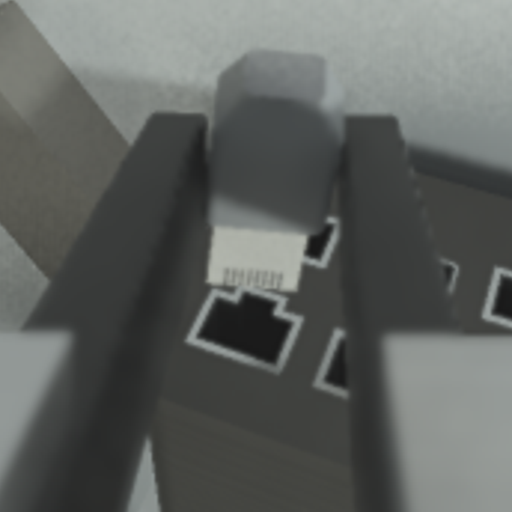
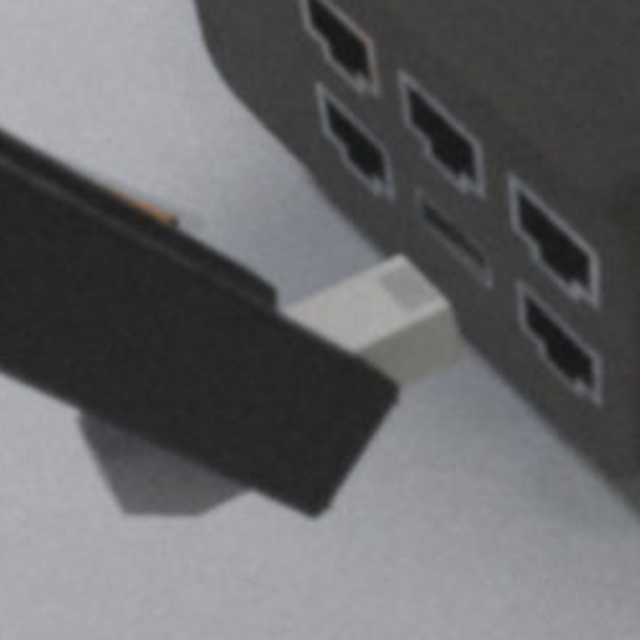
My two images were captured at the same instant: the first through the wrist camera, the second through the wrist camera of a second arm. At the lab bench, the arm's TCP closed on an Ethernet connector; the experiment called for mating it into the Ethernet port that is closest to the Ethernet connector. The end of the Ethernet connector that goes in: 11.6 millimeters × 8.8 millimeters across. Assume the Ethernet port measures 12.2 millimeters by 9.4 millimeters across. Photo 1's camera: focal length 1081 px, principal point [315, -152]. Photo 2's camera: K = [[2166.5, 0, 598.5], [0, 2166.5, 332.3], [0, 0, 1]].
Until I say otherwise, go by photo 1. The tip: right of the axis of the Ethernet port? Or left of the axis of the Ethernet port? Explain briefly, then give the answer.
Tip at [252, 265], Ethernet port at [245, 329]
Gap along the axis ≈ 14.2 mm
Pushed straight in, it lands at [255, 331]
Its miss has a component of 10.7 px right
Scale that way ≈ 7.16 px/mm
Offset = 10.7 / 7.16 = 1.5 mm
=> Right
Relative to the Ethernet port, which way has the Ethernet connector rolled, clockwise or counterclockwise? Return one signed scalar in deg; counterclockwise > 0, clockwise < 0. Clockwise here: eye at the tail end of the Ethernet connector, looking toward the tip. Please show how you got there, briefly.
Across its tip, its midline runs from [209, 262] to [295, 269]
Matched to the Ethernet port, that would run from [213, 249] to [292, 282]
So it's rolled about 20° counterclockwise
=> 20
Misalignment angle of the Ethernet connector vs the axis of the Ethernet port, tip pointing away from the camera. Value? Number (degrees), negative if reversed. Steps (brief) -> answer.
Tip at [252, 265]
30 mm back along its center line: [279, 112]
If it were straight, that would be at [244, 101]
The difference has a component of 11.6 px towards the camera
At about 6.13 px/mm, that's 11.6 / 6.13 = 1.9 mm
Its tail end leans asin(1.9 / 30) = 4° that way, so its tip points away from the camera
=> 4
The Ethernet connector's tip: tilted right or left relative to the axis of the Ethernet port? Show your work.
Tip at [252, 265]
30 mm back along its center line: [279, 112]
If it were straight, that would be at [244, 101]
The difference has a component of 33.7 px right
At about 8.48 px/mm, that's 33.7 / 8.48 = 4.0 mm
Its tail end leans asin(4.0 / 30) = 8° that way, so its tip points left
=> Left
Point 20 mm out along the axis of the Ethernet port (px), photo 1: [239, 235]
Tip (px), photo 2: [434, 305]
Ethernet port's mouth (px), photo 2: [554, 240]
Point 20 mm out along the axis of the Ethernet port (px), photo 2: [396, 343]
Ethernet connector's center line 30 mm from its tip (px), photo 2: [160, 437]
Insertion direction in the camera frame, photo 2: [0.77, -0.52, 0.36]
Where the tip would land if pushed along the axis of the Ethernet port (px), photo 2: [544, 233]
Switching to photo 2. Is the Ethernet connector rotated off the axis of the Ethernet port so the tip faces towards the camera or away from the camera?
Towards
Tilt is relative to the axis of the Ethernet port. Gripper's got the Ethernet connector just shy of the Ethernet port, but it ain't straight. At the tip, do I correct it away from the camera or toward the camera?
Away
